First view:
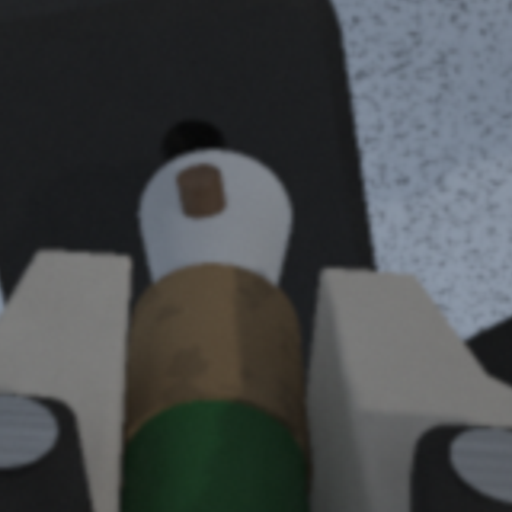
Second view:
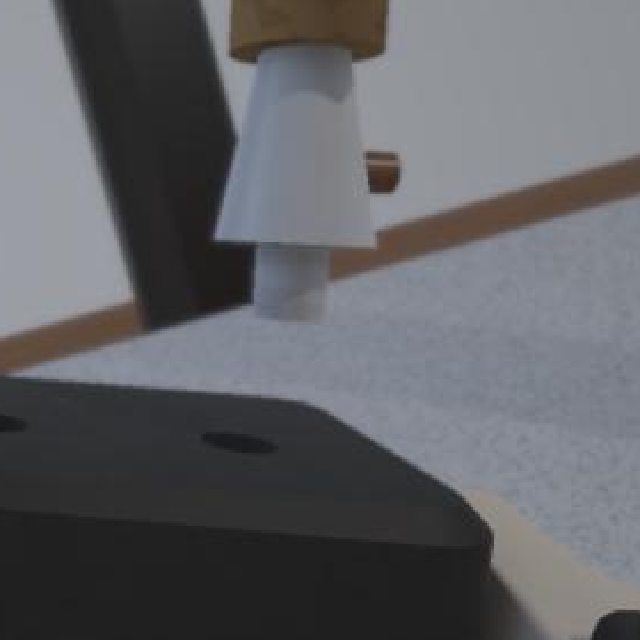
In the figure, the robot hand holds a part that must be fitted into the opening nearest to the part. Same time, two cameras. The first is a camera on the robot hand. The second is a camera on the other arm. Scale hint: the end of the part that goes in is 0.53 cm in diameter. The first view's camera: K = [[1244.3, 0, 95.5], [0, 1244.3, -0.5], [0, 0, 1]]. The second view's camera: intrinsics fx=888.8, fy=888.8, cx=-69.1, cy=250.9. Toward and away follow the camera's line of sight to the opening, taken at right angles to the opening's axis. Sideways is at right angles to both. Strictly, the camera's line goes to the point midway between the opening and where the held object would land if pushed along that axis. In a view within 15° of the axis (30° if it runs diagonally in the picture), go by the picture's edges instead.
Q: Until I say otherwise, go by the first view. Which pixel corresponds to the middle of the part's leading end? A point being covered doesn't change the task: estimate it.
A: (215, 179)

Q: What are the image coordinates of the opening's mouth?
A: (193, 149)

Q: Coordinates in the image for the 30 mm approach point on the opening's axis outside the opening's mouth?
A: (202, 349)

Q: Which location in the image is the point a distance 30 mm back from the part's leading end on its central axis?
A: (214, 431)

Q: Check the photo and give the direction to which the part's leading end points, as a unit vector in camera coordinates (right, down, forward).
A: [0.09, -0.37, 0.92]

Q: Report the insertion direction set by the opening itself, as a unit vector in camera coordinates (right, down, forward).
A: [0.05, -0.34, 0.94]

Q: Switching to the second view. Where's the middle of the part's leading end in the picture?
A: (288, 318)

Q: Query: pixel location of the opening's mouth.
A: (237, 442)

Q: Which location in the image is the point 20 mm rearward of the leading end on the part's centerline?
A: (303, 61)

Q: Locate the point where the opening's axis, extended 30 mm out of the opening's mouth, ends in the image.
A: (273, 69)

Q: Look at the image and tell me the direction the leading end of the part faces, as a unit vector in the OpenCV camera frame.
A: [-0.05, 1.00, 0.02]

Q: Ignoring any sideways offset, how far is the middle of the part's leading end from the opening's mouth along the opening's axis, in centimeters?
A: 1.06 cm

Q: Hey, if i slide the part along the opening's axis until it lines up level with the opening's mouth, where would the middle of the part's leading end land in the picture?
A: (275, 451)

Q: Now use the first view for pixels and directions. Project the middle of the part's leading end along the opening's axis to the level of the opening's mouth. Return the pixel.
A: (210, 123)

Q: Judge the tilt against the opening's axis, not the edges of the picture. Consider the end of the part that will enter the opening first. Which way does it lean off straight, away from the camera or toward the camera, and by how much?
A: Toward the camera, 2°

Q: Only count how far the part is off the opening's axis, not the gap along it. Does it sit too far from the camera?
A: No.

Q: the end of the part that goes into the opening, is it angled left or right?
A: right

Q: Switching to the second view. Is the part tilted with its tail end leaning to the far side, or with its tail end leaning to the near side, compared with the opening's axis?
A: Far side

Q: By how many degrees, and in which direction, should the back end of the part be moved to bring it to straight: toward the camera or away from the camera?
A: 2°, toward the camera
